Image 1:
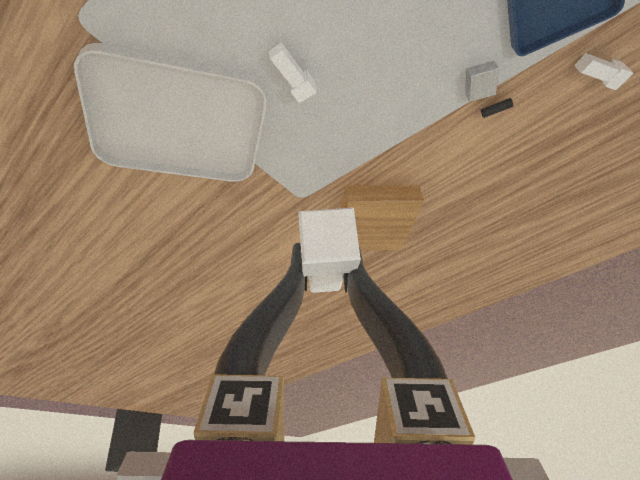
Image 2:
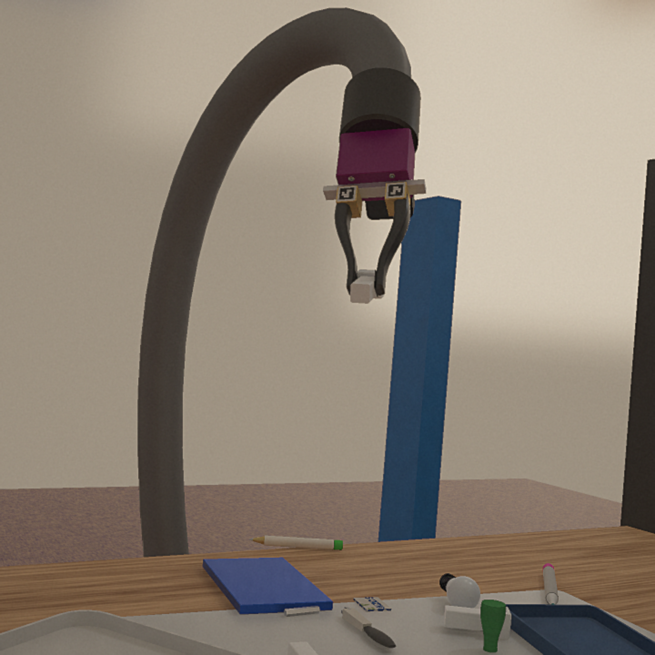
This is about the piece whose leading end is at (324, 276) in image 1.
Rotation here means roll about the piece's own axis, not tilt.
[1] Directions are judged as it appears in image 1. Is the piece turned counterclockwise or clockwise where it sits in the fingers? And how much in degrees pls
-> Counterclockwise, 6 degrees

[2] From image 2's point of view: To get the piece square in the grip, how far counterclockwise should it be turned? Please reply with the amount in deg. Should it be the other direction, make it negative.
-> 6

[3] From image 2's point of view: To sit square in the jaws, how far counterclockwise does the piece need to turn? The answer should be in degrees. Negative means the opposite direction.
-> 6

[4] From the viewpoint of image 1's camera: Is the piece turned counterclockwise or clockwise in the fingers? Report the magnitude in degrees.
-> Counterclockwise, 6 degrees
